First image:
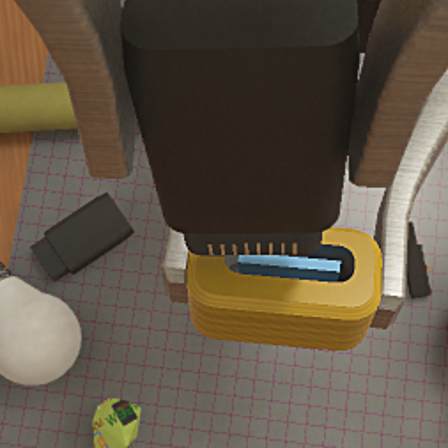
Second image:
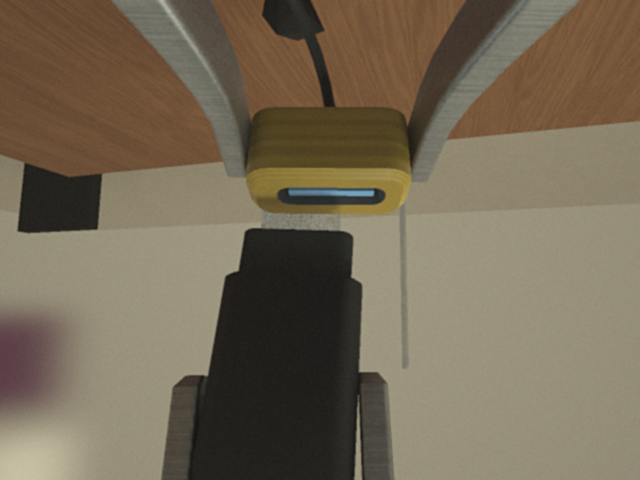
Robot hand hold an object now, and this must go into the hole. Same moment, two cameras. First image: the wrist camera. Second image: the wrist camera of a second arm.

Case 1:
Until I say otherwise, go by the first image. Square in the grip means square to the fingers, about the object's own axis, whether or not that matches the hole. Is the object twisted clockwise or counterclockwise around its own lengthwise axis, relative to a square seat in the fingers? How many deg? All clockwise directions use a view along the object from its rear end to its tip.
0.0°
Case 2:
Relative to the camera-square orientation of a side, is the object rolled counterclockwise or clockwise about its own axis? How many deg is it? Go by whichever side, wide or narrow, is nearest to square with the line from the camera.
3.7° clockwise
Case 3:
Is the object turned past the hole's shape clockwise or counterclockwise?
counterclockwise
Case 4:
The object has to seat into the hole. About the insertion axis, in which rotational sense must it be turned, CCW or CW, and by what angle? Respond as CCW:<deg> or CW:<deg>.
CW:4.6
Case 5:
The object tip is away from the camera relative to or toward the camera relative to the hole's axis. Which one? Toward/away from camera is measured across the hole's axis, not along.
toward
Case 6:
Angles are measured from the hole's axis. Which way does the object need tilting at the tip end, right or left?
Left
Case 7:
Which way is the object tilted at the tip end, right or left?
Right
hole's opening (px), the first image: [289, 259]
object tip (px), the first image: [253, 237]
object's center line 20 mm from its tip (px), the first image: [248, 164]
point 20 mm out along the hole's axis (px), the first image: [299, 195]
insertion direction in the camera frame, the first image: [-0.01, 0.44, 0.90]
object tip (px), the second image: [298, 235]
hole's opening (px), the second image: [331, 196]
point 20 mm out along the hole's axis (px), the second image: [330, 291]
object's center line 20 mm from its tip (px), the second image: [287, 337]
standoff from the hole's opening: 8.3 mm
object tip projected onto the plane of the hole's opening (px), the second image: [300, 198]
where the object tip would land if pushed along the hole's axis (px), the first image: [251, 261]
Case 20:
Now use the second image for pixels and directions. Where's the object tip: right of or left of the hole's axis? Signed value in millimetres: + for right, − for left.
-6.3
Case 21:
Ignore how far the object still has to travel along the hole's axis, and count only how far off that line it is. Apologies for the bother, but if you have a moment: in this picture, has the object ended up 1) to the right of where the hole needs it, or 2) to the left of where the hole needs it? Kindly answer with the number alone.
2
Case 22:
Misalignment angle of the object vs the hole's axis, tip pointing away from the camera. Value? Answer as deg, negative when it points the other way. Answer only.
-0.3
